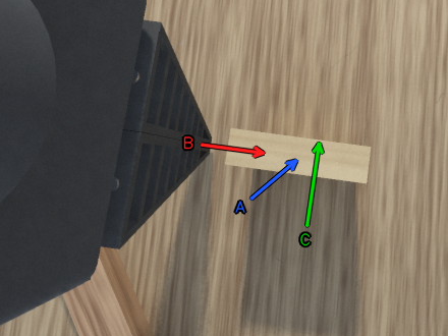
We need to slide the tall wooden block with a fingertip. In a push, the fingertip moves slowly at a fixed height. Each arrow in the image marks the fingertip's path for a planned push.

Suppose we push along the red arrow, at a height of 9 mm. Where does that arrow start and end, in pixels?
From (201, 144) to (263, 153)

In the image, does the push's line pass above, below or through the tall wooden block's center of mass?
Through it

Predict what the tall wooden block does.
It slides along with almost no turn.
